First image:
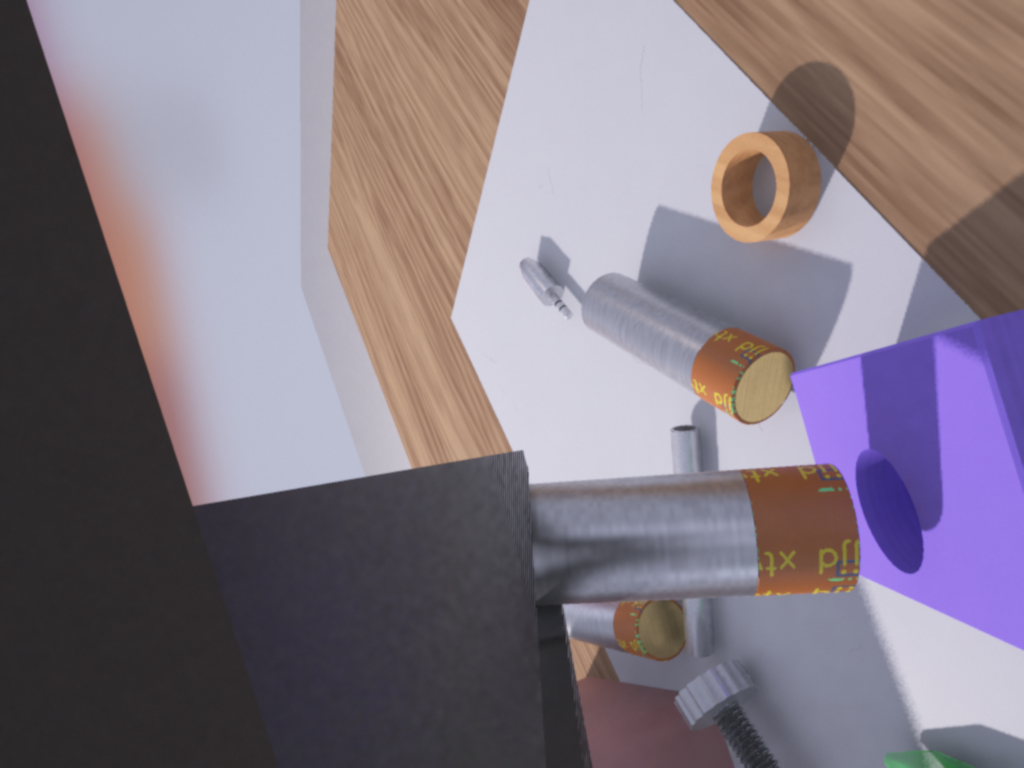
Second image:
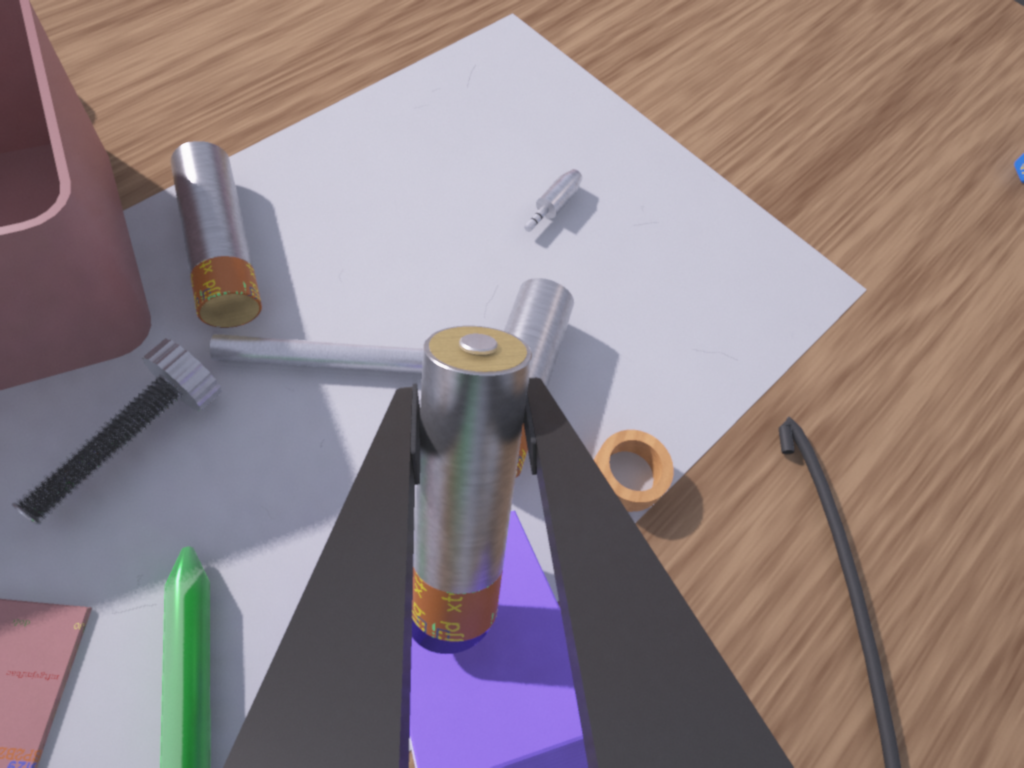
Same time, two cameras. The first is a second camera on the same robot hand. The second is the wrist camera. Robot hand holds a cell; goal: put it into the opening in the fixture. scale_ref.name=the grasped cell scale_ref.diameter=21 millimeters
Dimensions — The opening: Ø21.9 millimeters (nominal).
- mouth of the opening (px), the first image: (886, 510)
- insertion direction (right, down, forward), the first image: [0.97, -0.24, -0.05]
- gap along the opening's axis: 10.3 mm

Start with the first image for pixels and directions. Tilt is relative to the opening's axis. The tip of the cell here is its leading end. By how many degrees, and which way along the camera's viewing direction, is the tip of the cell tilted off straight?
2° toward the camera

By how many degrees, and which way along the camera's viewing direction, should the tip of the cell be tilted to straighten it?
2° away from the camera

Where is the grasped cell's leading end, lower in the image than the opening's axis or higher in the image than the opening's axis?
lower

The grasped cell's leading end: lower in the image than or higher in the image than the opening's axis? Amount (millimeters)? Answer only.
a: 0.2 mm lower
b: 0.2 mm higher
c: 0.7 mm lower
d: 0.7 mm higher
c
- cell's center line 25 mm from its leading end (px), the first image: (686, 534)
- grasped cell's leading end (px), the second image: (454, 607)

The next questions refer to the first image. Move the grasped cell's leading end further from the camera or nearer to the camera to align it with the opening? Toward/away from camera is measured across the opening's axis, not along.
further
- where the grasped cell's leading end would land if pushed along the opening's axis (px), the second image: (457, 633)
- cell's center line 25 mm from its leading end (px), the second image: (461, 527)
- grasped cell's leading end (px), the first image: (839, 526)
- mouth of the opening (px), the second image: (450, 615)
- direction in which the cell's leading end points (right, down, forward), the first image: [0.99, -0.09, -0.14]
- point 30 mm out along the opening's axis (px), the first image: (716, 550)
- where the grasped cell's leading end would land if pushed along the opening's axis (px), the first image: (901, 511)
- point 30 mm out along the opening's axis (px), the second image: (440, 535)
